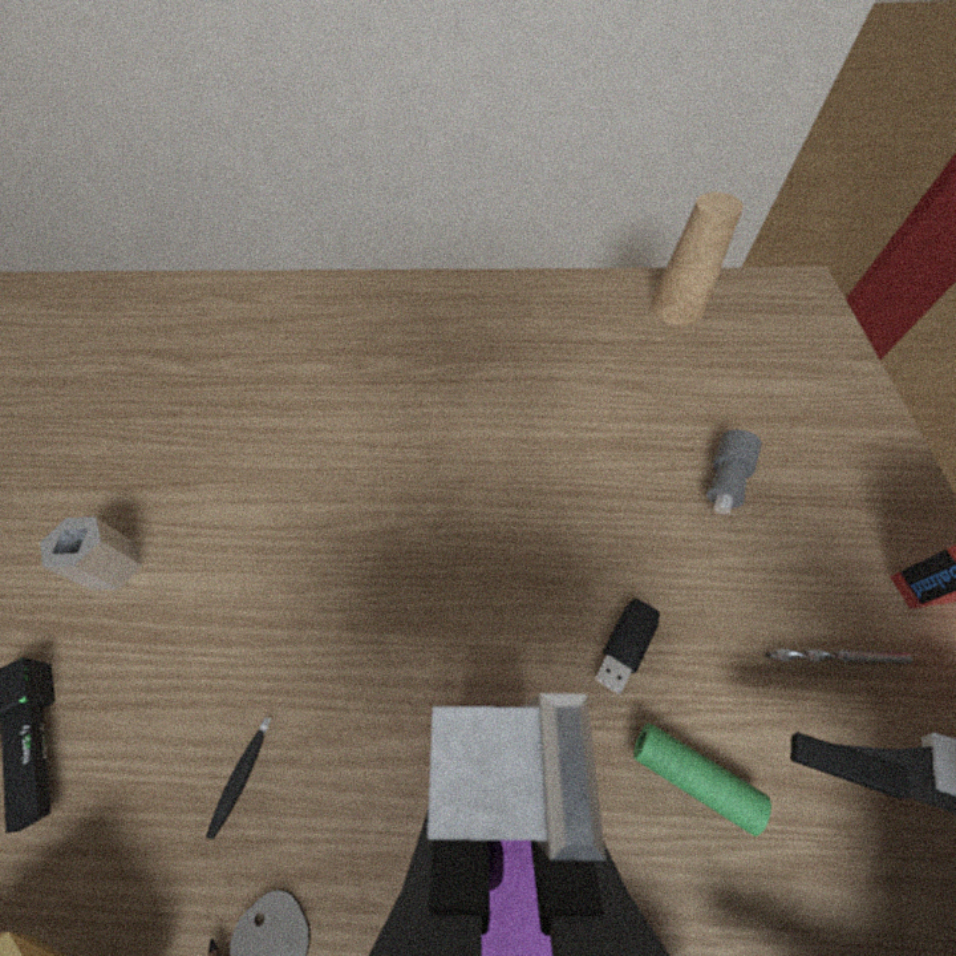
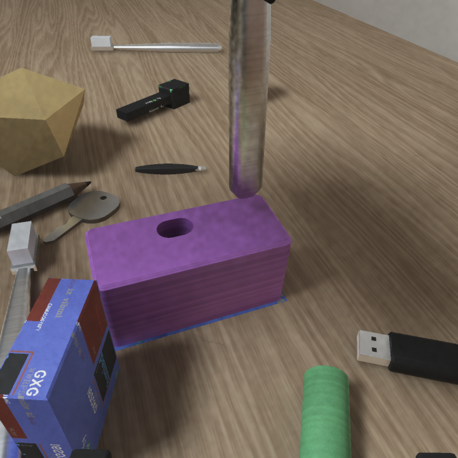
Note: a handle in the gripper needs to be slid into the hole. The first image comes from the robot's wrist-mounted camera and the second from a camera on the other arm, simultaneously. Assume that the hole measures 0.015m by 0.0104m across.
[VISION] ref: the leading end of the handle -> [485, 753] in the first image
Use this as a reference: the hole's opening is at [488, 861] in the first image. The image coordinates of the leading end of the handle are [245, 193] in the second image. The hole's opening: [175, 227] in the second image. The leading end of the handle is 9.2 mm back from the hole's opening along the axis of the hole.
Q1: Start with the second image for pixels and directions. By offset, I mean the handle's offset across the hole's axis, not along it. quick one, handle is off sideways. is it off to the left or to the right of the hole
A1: to the right
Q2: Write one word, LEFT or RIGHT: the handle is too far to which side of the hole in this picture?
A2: RIGHT
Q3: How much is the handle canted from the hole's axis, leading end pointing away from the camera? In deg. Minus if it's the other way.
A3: -1
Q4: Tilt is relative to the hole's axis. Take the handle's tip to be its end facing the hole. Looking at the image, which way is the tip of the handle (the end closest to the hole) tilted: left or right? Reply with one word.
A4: right
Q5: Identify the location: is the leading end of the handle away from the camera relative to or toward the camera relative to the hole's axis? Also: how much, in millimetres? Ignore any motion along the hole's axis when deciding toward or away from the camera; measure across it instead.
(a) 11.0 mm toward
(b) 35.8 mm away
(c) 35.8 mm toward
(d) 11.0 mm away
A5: d
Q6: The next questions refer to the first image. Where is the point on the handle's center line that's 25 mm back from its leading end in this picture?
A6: [489, 753]
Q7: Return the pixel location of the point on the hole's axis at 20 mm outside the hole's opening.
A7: [493, 872]
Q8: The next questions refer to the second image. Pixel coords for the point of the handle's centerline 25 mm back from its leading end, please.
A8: [246, 140]
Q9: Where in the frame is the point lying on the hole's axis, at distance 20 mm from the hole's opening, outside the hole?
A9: [172, 187]
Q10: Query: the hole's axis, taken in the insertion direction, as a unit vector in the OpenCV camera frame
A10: [-0.04, 0.73, 0.68]
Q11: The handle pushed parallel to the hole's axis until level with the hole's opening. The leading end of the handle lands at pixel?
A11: [244, 210]
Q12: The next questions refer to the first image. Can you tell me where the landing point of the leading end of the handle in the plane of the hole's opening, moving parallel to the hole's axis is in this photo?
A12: [483, 753]
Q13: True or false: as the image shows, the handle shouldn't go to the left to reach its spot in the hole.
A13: True
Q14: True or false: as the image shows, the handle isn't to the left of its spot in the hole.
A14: False
